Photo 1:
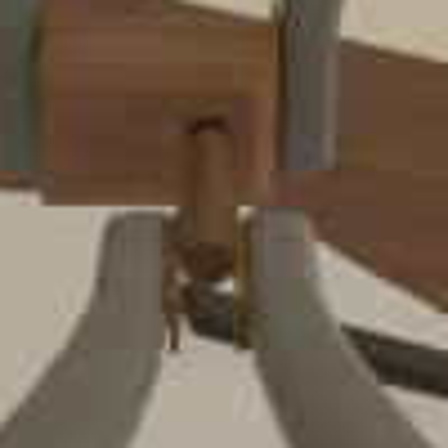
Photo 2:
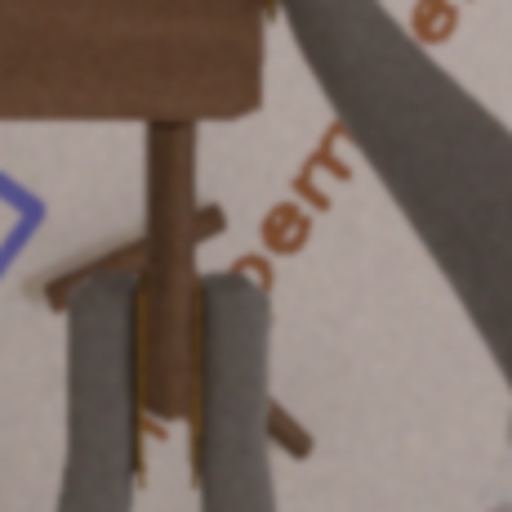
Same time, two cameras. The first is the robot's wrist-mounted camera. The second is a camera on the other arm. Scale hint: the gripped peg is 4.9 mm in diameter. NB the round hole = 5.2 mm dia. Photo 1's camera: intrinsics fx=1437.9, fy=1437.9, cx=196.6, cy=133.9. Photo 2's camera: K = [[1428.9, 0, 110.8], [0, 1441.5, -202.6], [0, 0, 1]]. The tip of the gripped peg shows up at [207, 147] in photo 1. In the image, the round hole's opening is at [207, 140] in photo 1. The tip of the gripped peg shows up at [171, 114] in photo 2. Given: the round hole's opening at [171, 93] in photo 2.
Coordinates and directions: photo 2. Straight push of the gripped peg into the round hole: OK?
Yes. It's lined up and straight, so guide it straight in.
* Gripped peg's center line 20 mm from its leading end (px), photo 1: [207, 216]
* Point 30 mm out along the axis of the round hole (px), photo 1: [207, 249]
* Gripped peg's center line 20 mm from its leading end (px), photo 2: [169, 306]
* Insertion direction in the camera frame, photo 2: [0.00, -0.97, -0.23]
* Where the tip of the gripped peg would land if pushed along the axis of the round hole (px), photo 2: [171, 93]
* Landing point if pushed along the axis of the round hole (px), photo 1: [207, 140]
